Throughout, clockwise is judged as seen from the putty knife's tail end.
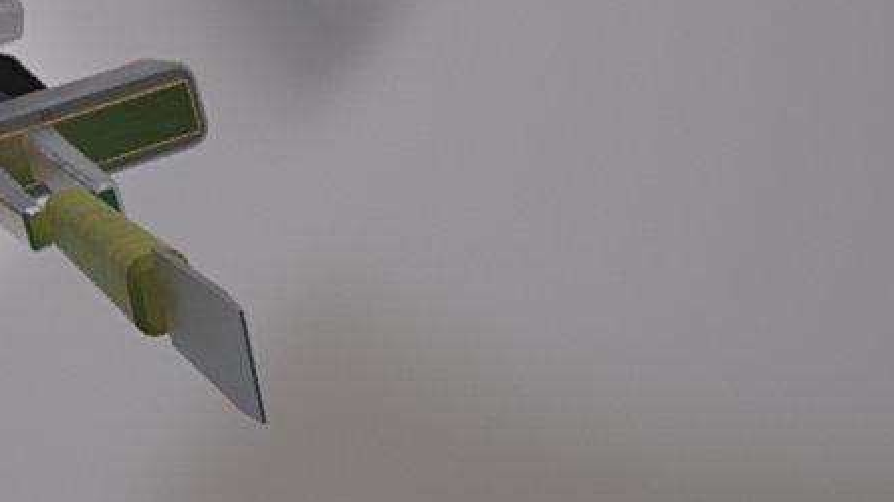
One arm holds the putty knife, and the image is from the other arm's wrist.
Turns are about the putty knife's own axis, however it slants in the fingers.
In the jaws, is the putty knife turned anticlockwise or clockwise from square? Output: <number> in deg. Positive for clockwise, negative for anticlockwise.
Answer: -4

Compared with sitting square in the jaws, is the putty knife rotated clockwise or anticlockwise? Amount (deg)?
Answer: 4 deg anticlockwise
